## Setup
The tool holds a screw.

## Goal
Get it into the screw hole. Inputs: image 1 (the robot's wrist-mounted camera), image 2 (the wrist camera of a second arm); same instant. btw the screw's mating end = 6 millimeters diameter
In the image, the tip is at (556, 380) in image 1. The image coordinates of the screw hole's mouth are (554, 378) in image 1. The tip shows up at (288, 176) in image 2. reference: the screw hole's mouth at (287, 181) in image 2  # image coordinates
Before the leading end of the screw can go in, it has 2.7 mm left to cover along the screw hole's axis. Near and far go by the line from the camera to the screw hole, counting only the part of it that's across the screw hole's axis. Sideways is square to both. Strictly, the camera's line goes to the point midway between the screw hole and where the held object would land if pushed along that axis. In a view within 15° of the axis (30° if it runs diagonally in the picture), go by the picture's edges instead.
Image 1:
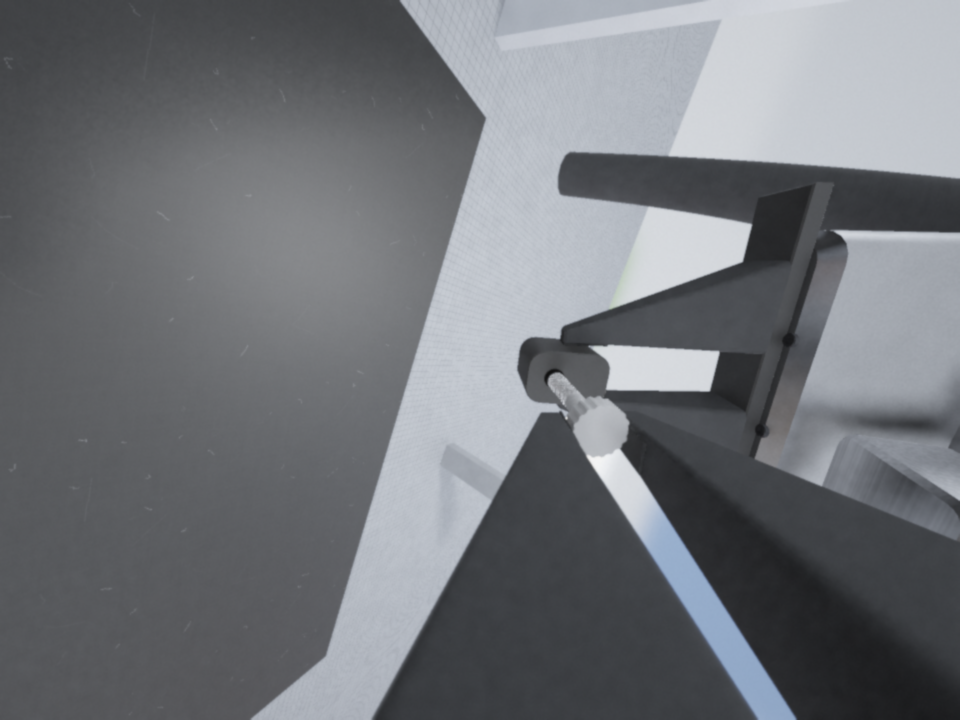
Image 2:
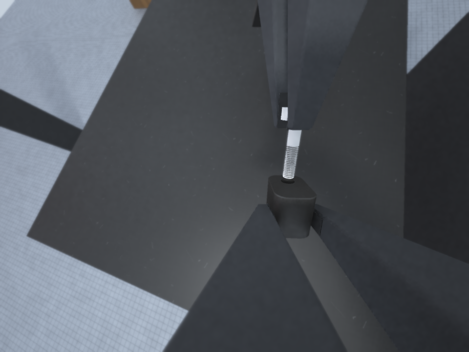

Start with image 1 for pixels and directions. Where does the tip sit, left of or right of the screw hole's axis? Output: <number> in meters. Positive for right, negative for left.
0.0001

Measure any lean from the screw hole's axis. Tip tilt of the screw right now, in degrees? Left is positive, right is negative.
+3°

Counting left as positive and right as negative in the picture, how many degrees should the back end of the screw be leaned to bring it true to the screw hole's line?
3°
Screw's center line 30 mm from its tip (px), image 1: (592, 422)
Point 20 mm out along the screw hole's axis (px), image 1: (570, 402)
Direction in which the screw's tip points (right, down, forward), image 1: [-0.08, -0.29, 0.95]
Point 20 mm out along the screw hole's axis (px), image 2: (291, 145)
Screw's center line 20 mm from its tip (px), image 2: (293, 140)
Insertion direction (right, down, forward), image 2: [0.01, 0.94, 0.35]
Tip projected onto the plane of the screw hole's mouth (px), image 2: (287, 181)
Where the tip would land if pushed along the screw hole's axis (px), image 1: (554, 378)
